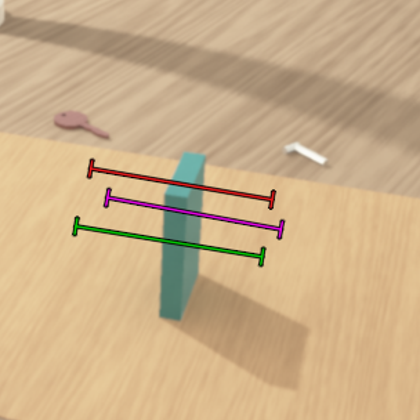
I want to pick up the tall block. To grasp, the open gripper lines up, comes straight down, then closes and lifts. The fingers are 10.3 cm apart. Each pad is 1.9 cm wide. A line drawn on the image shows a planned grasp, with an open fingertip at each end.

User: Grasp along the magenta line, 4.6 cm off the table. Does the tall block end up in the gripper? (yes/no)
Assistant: yes
